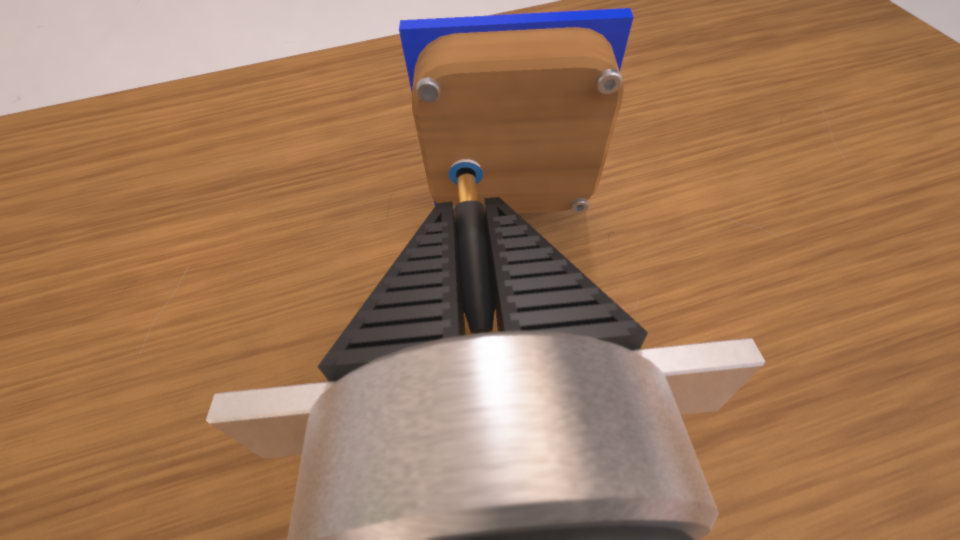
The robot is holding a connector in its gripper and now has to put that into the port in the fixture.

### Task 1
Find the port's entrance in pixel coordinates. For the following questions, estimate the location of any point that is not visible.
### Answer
(465, 174)
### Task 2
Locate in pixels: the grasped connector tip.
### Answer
(466, 177)
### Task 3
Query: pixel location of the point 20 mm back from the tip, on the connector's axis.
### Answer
(471, 235)
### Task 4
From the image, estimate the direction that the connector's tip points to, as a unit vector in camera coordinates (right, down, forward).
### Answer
[-0.10, -0.92, 0.38]
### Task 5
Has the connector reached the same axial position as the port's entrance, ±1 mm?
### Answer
yes
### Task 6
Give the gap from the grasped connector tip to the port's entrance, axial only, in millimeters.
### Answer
0.5
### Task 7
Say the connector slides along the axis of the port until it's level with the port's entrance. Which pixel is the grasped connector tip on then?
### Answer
(466, 176)
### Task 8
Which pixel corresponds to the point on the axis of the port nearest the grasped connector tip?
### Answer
(465, 175)
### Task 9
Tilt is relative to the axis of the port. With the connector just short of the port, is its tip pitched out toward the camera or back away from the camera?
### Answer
Out toward the camera
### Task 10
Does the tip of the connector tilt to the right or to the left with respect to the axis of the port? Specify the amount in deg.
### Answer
5° left
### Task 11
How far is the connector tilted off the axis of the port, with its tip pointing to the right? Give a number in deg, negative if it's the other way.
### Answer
-5
